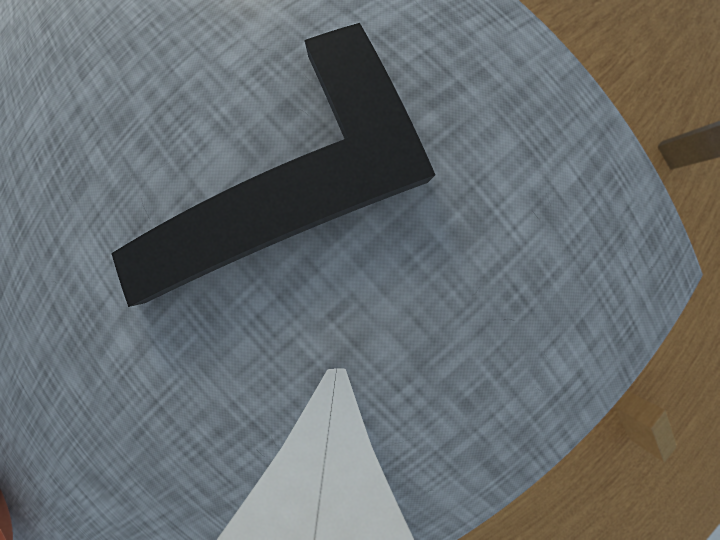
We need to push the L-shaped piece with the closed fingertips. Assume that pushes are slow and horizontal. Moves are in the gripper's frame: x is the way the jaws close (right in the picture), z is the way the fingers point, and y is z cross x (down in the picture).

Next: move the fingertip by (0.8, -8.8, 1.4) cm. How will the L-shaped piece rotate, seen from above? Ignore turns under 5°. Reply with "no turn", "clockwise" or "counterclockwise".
counterclockwise

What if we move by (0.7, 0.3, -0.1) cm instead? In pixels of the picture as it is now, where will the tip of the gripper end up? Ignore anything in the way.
(353, 379)

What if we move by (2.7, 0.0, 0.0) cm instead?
(400, 369)

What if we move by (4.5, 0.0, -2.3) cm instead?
(452, 393)

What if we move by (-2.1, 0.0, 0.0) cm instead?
(289, 372)
